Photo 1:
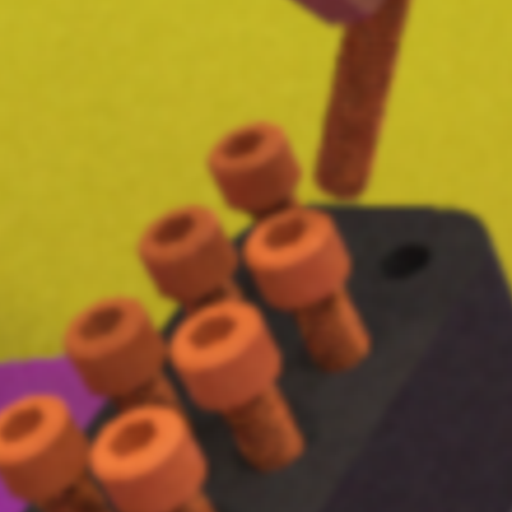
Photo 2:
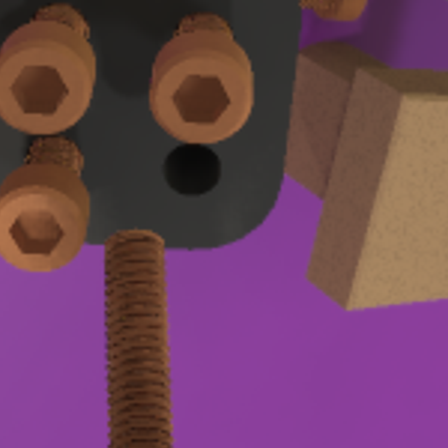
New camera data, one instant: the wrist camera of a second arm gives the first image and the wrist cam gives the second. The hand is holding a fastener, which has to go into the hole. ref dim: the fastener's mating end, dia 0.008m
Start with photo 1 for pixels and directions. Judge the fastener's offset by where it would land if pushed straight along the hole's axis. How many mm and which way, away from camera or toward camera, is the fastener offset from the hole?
6 mm toward the camera.

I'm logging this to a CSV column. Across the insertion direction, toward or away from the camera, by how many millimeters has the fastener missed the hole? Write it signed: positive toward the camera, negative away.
6

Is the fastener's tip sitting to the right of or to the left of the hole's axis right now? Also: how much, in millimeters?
Left, 4 mm

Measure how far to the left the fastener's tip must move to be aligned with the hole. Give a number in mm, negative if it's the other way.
-4

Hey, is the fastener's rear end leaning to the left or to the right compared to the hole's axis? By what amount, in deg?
Right, 26°

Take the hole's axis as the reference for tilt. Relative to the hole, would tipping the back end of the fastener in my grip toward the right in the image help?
No

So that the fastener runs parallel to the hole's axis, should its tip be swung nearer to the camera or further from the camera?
Nearer
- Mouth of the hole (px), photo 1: [404, 261]
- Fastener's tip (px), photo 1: [340, 182]
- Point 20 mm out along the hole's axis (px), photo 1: [356, 153]
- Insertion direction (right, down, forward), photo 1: [0.35, 0.68, 0.64]
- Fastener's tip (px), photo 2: [134, 243]
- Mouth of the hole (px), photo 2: [192, 169]
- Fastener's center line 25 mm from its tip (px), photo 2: [140, 424]
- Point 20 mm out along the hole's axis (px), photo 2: [189, 235]
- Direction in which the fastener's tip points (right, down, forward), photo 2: [-0.09, -0.93, 0.35]
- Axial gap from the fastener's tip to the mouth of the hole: 20 mm
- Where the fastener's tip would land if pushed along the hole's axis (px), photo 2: [142, 175]
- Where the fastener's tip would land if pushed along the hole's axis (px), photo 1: [391, 293]

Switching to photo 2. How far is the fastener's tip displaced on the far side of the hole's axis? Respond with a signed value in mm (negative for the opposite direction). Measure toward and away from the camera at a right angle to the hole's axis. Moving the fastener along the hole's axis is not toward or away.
1

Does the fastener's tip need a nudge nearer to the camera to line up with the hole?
Yes

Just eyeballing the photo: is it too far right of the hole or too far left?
It's too far left.

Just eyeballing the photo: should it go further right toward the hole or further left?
It should go further right.
